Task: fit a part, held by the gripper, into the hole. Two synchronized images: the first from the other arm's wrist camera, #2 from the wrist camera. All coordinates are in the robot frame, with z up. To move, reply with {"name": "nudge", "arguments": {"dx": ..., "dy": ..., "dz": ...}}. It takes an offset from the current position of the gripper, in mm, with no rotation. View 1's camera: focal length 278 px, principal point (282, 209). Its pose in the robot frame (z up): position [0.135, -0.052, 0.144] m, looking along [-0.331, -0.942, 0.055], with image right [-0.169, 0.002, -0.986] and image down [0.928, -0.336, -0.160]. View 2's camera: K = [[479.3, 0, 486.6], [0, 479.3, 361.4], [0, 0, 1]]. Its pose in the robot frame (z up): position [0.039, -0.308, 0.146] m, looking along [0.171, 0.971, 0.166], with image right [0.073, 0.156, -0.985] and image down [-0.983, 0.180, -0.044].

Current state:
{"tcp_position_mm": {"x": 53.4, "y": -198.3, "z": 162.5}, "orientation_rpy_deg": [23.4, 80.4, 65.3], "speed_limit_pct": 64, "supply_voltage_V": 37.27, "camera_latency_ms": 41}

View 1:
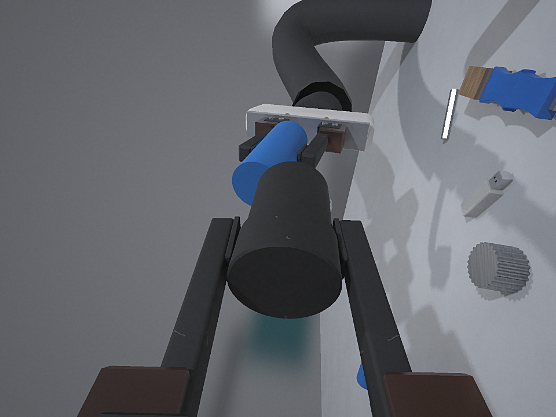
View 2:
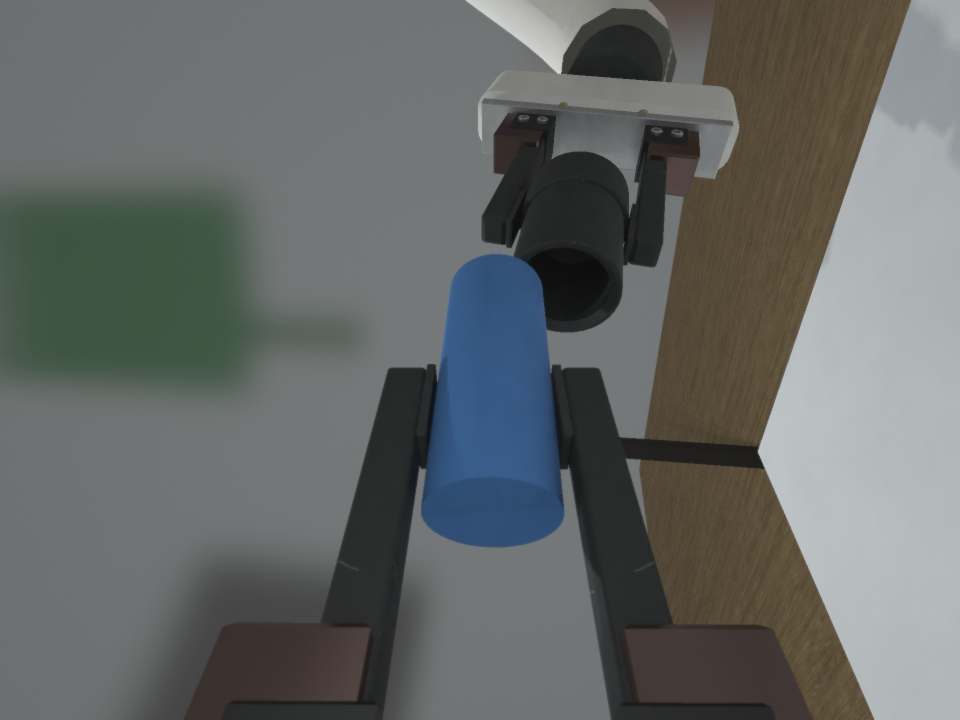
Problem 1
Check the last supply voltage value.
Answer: 37.27 V
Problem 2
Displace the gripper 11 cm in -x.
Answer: {"name": "nudge", "arguments": {"dx": -110.0, "dy": 0.0, "dz": 0.0}}
